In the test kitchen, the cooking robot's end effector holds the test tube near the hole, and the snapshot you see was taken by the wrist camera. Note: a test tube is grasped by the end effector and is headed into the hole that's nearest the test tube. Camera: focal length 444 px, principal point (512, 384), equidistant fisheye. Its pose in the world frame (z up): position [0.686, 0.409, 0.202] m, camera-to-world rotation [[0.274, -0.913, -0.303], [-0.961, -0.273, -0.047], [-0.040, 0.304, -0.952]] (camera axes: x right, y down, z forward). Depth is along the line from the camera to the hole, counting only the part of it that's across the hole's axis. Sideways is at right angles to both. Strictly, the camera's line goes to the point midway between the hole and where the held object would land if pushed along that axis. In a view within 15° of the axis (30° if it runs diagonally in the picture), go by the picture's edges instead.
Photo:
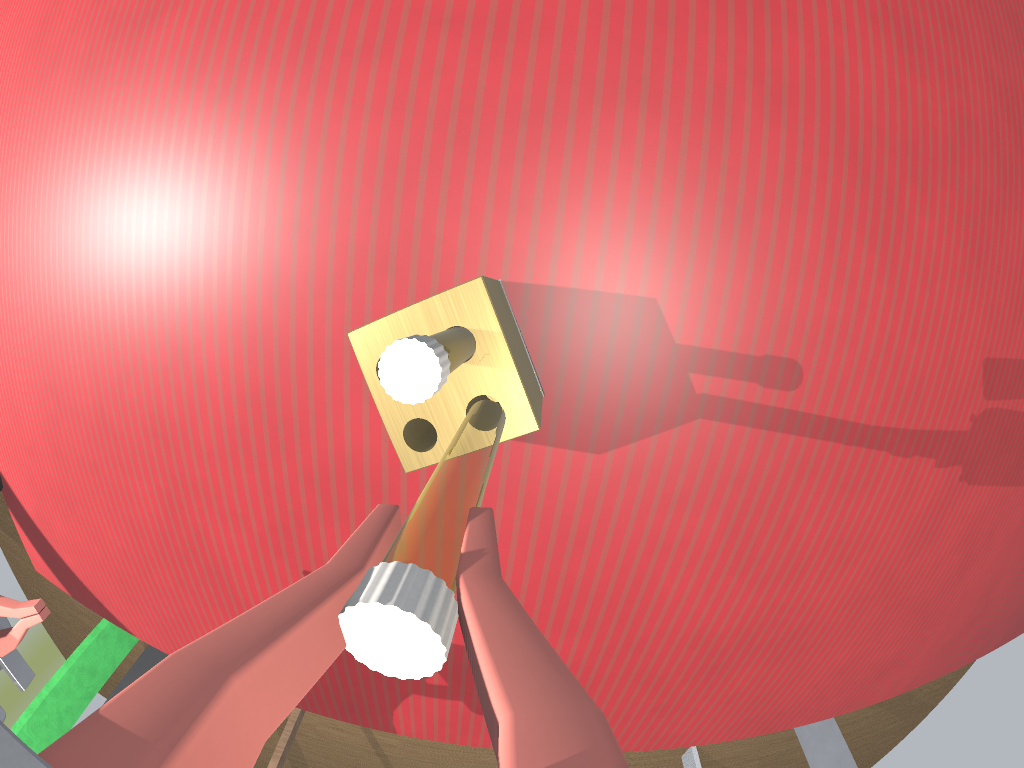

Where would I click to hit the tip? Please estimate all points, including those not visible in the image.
(487, 416)
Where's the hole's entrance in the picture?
(484, 413)
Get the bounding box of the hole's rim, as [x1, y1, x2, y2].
[465, 395, 502, 431]
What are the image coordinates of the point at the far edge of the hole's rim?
(476, 428)
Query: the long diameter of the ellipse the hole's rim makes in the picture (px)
37
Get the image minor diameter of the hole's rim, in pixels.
35
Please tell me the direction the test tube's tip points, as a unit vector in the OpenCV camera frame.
[0.08, -0.24, 0.97]
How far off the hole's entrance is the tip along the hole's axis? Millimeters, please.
10.6 mm
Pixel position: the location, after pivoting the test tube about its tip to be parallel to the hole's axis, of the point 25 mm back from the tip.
(474, 441)
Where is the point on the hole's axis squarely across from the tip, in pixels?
(479, 421)
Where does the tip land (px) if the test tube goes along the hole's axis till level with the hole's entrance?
(491, 408)
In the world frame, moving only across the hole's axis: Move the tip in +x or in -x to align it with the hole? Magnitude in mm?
2.3 mm -x
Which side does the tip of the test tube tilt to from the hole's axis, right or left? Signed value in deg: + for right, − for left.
-1
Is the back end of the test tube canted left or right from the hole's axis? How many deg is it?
1 degree right
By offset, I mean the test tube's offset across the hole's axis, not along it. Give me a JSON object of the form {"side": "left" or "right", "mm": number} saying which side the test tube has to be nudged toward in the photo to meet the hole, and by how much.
{"side": "left", "mm": 1.5}
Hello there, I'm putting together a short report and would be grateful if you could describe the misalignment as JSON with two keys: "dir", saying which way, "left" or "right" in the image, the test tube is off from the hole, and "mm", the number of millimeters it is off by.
{"dir": "right", "mm": 1.5}
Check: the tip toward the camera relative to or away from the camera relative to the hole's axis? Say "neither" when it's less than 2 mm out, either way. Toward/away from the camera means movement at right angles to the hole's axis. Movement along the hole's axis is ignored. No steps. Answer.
Toward
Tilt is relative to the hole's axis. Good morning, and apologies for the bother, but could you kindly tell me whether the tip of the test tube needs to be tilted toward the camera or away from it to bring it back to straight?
Away
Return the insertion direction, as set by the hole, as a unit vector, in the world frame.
[-0.09, -0.07, -0.99]
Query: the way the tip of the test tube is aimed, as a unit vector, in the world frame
[-0.05, -0.06, -1.00]
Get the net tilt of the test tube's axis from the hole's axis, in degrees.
2
